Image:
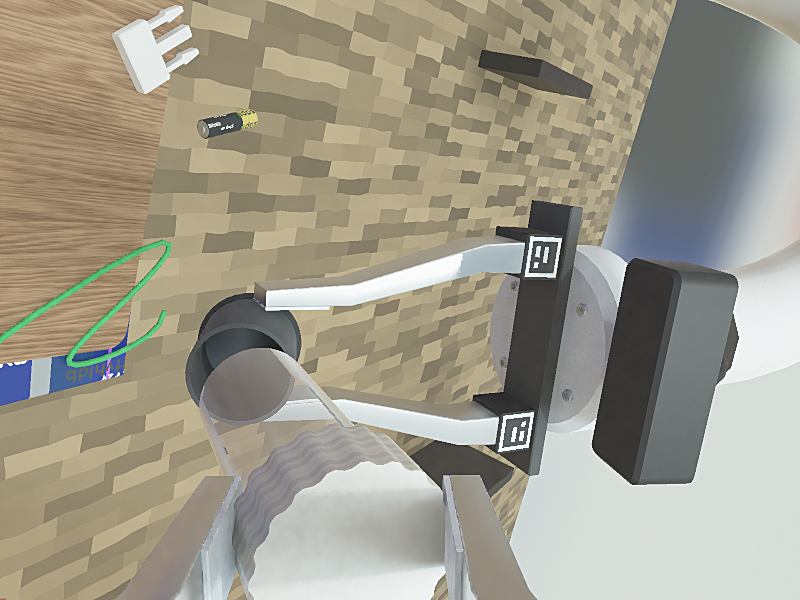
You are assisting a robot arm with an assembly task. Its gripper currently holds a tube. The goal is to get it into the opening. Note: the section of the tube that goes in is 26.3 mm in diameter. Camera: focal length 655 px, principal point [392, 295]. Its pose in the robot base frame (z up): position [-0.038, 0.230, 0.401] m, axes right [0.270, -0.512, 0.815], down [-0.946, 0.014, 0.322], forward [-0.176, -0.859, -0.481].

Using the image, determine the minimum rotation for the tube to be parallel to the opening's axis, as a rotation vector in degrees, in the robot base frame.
[-17, -2, 2]

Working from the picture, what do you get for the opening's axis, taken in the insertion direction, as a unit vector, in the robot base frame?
[0.00, -0.77, -0.64]

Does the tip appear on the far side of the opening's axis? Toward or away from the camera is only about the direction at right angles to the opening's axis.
No

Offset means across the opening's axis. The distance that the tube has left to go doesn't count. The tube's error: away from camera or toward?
Toward the camera.

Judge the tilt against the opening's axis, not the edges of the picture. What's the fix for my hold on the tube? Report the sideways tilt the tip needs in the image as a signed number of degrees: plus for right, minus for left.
17°

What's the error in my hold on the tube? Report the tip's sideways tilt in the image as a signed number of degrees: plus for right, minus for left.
-17°

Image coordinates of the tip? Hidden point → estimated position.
[255, 399]

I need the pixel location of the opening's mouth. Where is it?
[240, 375]

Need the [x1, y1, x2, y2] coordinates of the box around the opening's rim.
[190, 327, 290, 420]

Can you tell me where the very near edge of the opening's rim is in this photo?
[252, 329]

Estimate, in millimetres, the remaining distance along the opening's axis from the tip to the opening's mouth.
31 mm

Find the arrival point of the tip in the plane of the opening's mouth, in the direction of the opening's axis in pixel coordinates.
[263, 358]
